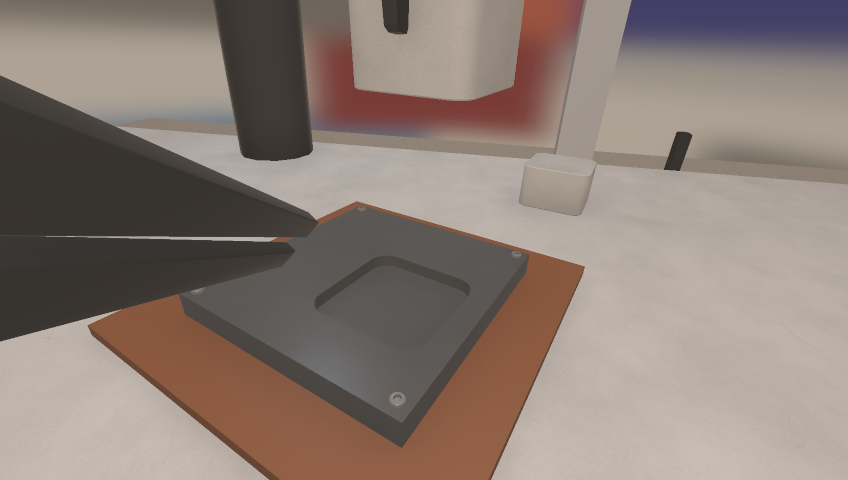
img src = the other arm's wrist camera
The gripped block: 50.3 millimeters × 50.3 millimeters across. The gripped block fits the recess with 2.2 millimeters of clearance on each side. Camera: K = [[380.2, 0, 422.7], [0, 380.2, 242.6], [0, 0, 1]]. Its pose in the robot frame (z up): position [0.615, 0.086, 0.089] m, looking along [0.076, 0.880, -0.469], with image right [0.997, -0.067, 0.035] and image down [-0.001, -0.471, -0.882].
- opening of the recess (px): [395, 294]
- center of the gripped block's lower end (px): [436, 86]
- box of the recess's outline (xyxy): [304, 252, 477, 357]
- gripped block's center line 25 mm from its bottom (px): [439, 14]
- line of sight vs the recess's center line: 54°
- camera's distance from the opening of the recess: 17.0 cm
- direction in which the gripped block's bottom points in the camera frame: [-0.02, 0.87, 0.50]
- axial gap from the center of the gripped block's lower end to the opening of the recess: 83.0 mm
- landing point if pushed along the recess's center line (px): [428, 264]
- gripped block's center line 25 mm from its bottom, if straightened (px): [440, 14]
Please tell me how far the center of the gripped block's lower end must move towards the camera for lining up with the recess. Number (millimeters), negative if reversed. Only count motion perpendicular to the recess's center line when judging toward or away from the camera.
+26.1
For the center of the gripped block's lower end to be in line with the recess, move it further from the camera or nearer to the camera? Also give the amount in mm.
nearer, 26.1 mm
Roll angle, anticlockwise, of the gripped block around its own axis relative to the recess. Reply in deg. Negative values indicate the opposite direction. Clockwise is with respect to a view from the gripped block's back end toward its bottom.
+1
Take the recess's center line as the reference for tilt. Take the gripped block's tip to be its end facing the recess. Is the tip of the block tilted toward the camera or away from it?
away
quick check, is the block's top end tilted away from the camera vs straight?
no
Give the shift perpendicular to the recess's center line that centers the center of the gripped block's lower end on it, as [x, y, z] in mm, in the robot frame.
[-16.5, -25.2, 0.0]
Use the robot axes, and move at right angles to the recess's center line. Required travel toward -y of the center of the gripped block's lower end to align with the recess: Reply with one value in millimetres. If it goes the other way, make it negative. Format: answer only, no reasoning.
+25.2
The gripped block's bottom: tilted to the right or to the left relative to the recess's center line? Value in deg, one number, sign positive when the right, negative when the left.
+1
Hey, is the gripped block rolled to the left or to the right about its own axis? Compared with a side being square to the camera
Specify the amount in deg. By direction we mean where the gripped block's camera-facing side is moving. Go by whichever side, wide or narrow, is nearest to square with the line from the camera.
left, 29°
